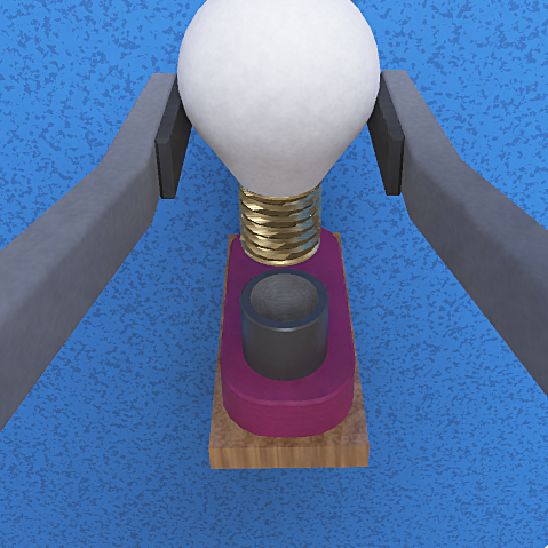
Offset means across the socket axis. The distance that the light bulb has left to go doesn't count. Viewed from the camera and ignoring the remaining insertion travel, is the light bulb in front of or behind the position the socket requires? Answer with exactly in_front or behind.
in_front

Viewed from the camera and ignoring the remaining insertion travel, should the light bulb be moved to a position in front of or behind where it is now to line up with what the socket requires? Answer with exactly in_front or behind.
behind

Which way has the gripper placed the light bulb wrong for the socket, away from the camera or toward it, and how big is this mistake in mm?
Toward the camera, 21.4 mm.
